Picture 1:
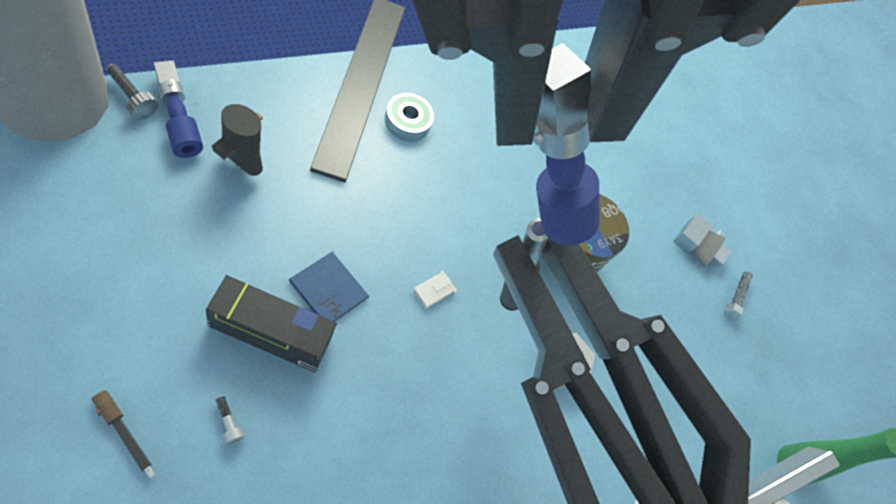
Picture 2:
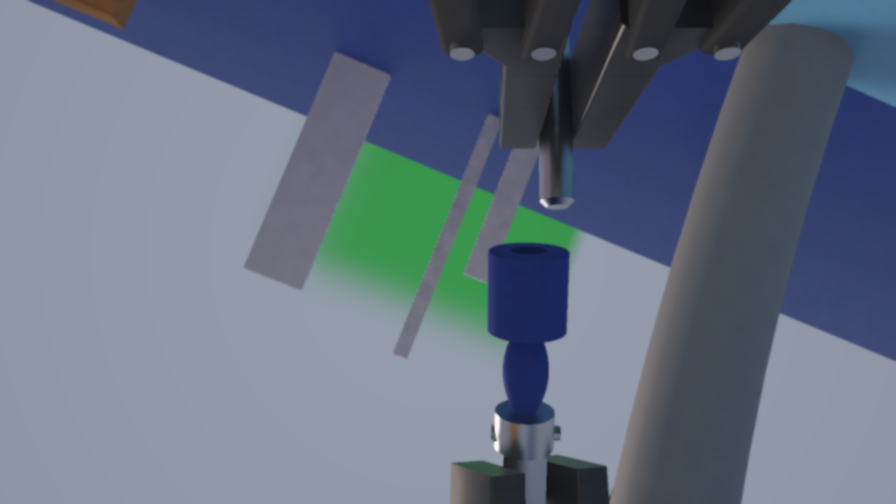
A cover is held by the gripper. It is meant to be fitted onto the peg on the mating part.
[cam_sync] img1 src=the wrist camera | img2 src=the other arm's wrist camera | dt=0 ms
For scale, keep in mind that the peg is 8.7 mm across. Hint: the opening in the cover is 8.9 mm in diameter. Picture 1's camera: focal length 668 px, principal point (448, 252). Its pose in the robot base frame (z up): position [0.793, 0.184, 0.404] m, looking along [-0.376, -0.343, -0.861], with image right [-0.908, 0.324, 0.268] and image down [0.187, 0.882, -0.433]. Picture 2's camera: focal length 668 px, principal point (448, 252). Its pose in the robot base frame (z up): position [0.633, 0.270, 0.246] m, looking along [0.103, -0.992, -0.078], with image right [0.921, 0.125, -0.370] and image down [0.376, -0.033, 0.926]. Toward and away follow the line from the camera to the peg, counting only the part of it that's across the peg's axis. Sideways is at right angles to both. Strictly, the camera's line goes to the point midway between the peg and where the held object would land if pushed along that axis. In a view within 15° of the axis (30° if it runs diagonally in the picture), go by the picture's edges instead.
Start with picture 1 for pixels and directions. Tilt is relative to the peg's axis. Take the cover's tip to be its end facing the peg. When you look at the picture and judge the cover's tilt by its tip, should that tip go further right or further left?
The tip should go further left.
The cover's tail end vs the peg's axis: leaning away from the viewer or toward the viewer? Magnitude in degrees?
13° away
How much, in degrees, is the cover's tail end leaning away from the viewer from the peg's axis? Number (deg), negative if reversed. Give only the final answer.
13
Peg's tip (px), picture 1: (539, 228)
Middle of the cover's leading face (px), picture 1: (570, 221)
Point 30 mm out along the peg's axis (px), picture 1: (548, 203)
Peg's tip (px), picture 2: (557, 207)
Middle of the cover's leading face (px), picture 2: (528, 250)
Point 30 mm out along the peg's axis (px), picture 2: (560, 326)
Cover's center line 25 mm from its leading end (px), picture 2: (526, 347)
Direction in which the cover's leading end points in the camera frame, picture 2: [0.00, -0.98, -0.21]
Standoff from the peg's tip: 11.9 mm
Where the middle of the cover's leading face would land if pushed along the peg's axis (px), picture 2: (527, 202)
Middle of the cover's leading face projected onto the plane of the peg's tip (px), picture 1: (565, 230)
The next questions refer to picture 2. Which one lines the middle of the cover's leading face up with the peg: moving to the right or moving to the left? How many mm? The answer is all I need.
7.2 mm right
